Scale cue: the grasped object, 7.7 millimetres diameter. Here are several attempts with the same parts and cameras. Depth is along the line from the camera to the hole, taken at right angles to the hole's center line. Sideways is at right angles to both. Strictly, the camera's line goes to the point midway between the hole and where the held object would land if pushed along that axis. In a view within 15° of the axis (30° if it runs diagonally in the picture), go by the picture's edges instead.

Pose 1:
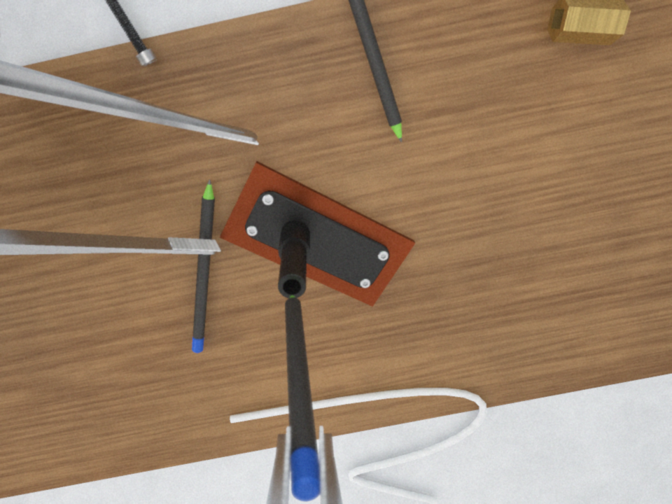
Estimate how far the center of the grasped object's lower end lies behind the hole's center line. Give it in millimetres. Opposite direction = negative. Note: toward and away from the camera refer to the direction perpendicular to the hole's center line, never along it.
4.7
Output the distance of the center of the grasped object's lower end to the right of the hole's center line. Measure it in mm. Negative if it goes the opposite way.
0.4

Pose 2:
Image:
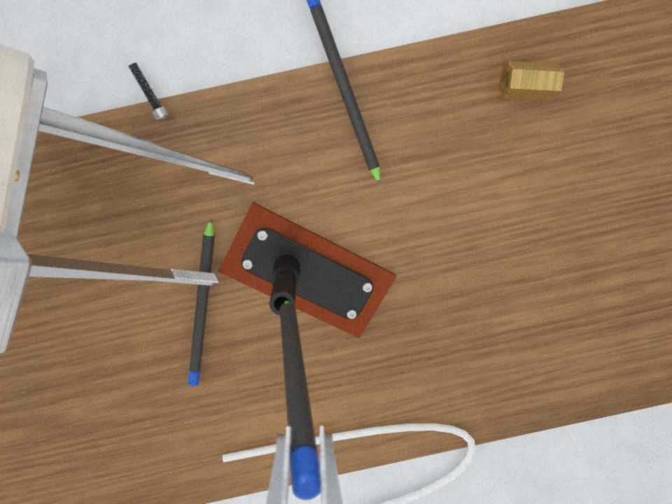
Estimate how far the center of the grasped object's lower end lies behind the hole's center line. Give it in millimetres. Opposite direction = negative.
-10.8
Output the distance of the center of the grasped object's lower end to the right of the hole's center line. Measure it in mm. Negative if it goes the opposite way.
2.2

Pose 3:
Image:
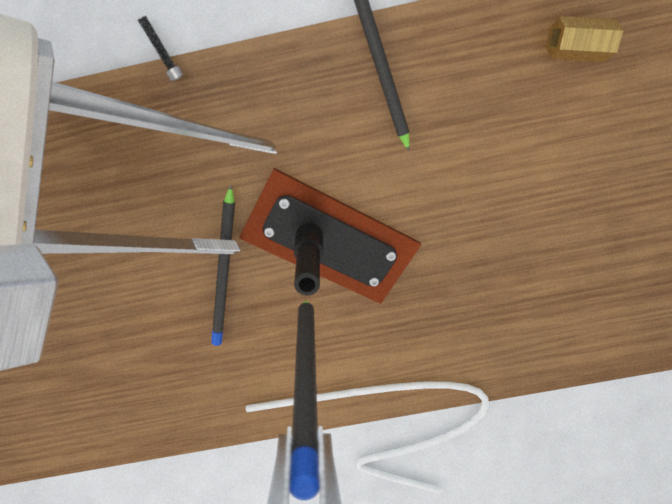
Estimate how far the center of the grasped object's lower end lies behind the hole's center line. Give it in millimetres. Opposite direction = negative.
-2.1

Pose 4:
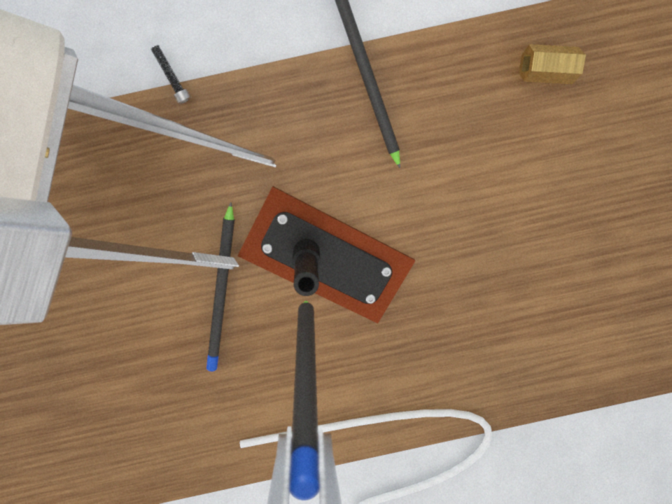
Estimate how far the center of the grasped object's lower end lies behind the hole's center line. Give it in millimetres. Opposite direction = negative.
0.0
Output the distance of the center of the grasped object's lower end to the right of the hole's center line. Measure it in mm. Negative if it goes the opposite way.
0.0

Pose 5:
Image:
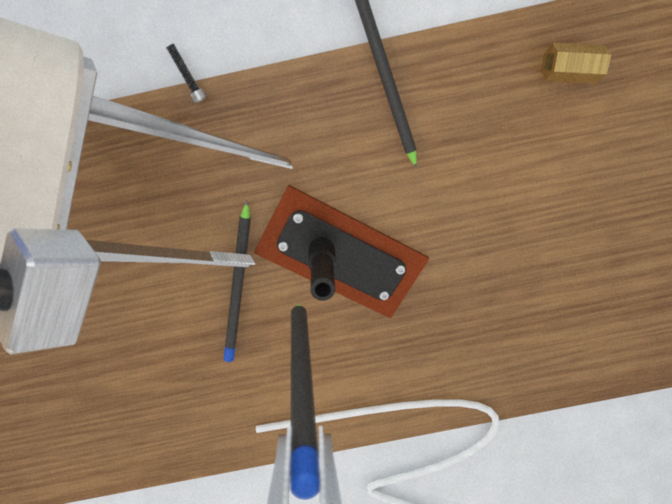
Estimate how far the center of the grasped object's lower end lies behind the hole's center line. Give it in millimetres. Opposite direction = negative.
-4.5
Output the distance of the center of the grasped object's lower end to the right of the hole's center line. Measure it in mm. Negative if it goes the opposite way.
-12.7

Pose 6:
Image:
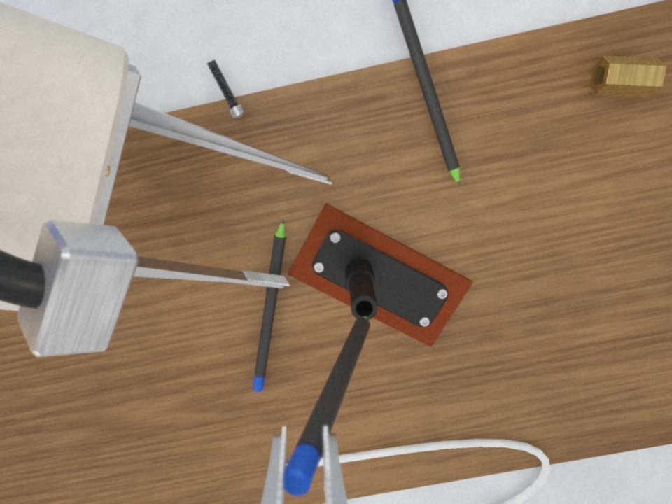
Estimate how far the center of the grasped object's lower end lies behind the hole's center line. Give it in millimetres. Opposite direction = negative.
0.1
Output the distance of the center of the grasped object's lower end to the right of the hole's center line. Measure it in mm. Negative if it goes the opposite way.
0.0

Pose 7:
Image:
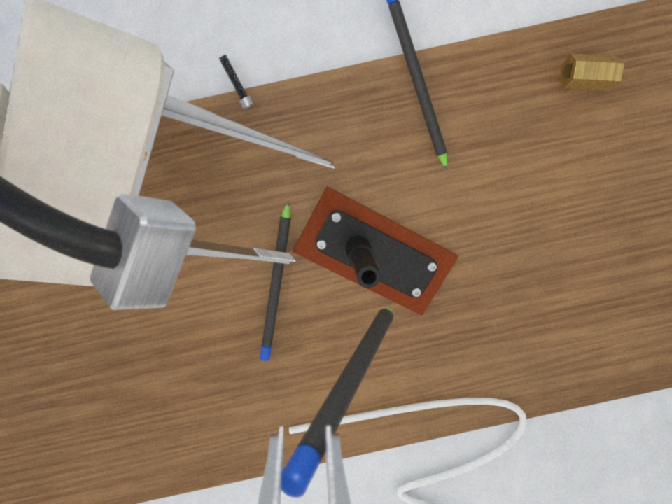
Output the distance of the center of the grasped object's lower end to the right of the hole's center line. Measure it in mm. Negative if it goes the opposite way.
4.5

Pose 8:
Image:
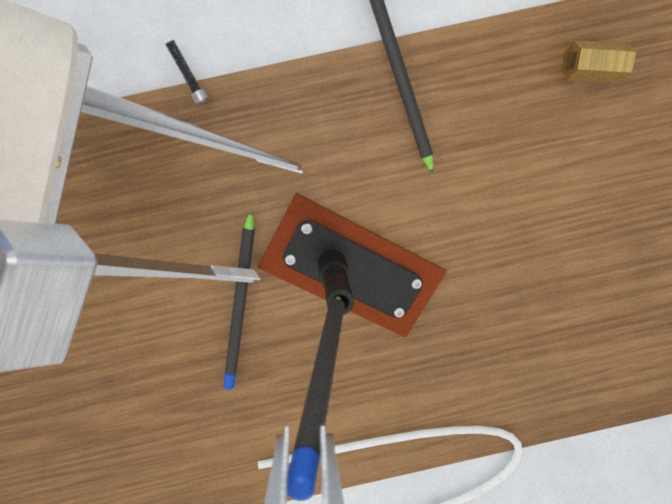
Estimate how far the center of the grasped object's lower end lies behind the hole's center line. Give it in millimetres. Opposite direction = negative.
-3.9
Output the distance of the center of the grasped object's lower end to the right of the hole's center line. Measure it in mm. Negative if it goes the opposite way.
-0.3
